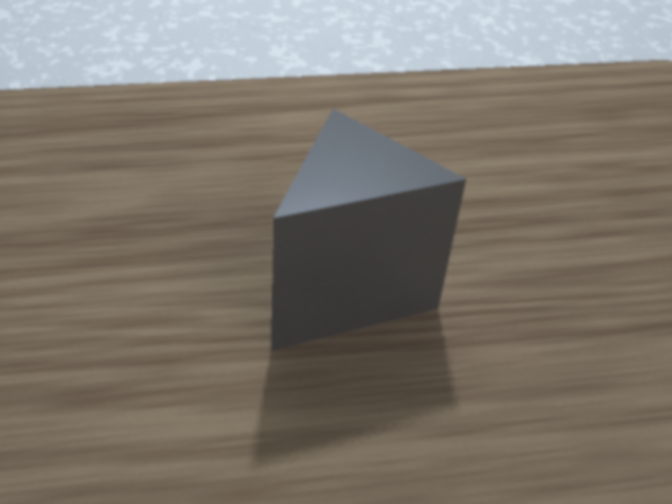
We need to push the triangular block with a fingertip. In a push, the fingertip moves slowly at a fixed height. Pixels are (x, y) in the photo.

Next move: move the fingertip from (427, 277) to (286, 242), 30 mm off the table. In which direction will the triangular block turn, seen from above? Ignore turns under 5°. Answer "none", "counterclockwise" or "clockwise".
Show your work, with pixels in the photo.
In the photo, it goes mostly left.
The center of mass is at (351, 233). Projected to the push's height, it's at (355, 198).
The push's line passes below the center of mass.
Pushing left, below the center of mass, turns it clockwise.
Answer: clockwise
